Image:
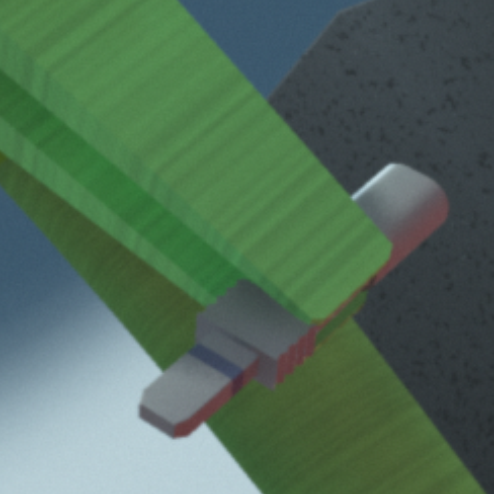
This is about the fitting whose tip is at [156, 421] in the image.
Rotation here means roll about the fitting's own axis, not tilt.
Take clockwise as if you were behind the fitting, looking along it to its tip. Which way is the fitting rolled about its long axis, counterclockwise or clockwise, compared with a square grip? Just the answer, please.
Clockwise
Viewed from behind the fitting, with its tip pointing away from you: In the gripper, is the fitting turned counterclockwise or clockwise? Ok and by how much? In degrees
18° clockwise
